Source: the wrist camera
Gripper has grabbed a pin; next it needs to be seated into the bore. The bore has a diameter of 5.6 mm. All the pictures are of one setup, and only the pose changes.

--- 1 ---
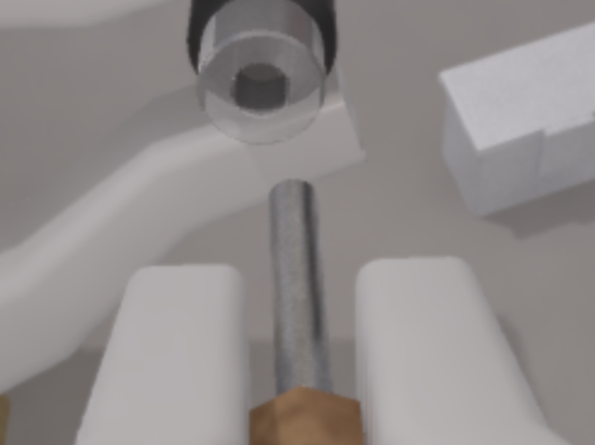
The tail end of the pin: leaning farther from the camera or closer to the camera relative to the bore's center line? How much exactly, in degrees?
7 degrees farther
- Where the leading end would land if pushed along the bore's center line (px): (291, 144)
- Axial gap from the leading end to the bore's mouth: 8.7 mm

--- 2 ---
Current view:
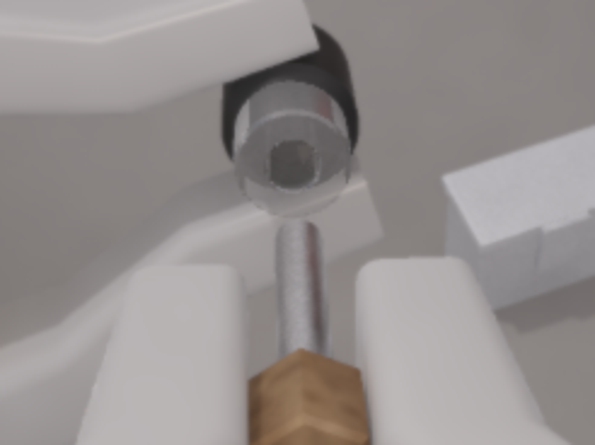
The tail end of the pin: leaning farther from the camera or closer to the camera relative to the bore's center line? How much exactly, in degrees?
2 degrees closer
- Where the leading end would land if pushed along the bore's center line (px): (294, 179)
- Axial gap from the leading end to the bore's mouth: 12.9 mm

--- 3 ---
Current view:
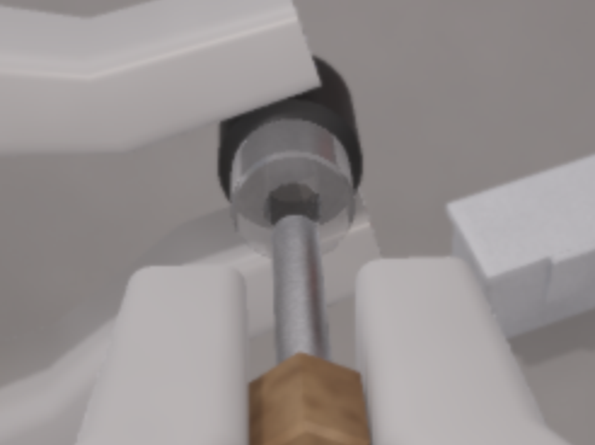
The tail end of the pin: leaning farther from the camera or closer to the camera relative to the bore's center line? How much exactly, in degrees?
0 degrees
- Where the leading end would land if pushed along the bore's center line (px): (293, 210)
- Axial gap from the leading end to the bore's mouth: 4.9 mm

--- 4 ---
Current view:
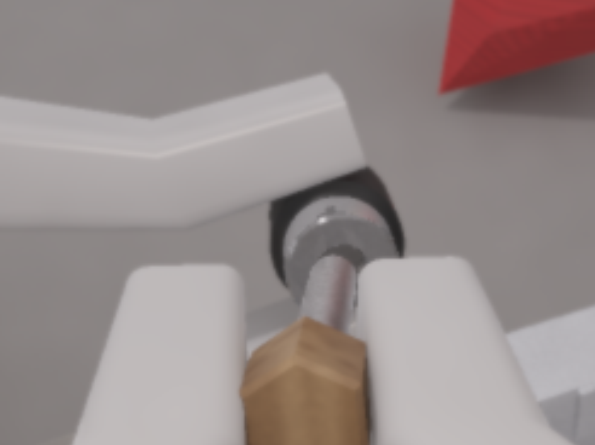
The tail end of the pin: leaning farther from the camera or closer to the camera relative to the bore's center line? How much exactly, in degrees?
2 degrees closer
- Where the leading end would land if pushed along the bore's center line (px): (327, 244)
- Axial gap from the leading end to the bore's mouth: 11.3 mm

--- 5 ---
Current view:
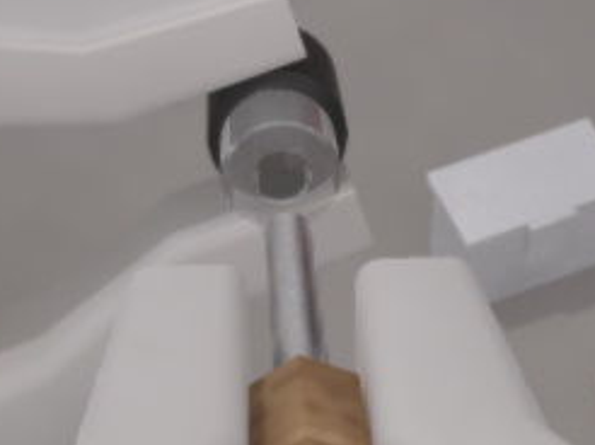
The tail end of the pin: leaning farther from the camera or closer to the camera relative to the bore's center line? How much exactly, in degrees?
0 degrees
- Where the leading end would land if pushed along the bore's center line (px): (282, 180)
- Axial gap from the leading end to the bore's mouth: 10.4 mm

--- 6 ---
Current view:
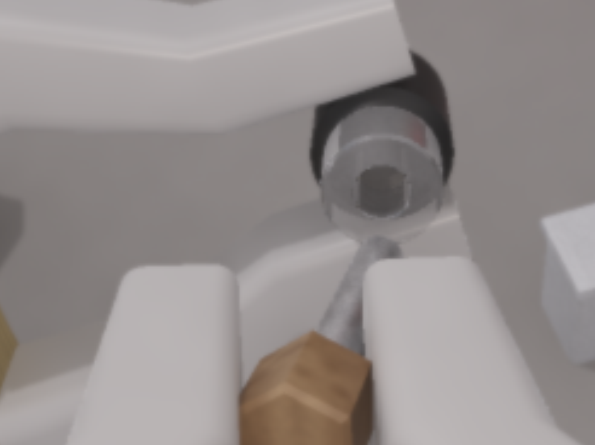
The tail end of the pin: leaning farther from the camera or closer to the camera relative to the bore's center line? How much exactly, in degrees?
5 degrees closer
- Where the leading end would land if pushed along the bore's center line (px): (380, 221)
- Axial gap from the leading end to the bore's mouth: 7.6 mm

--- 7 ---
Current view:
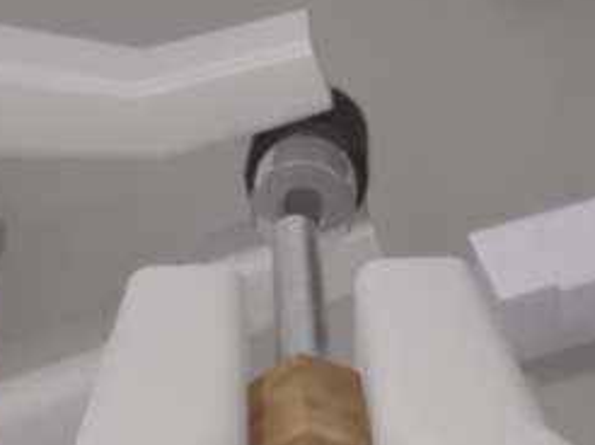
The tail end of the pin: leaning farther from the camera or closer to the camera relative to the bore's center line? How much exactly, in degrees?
3 degrees farther
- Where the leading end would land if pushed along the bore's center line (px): (306, 138)
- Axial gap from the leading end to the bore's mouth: 25.5 mm
